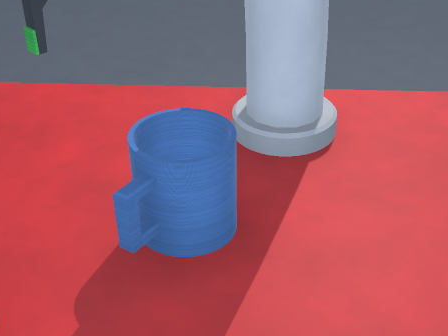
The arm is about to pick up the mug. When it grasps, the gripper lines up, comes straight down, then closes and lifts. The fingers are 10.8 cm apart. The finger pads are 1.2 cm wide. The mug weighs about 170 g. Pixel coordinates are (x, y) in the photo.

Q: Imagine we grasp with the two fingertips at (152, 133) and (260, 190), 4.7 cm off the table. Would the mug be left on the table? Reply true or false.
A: false
